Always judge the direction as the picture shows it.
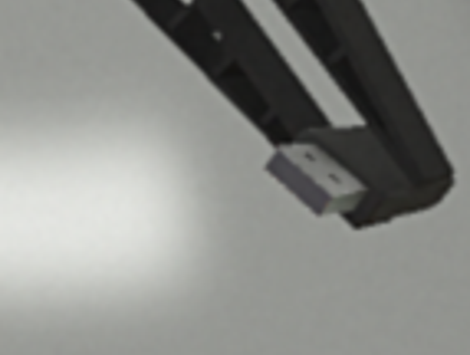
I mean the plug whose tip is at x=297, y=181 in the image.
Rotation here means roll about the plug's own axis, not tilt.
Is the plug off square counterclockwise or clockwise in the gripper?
counterclockwise
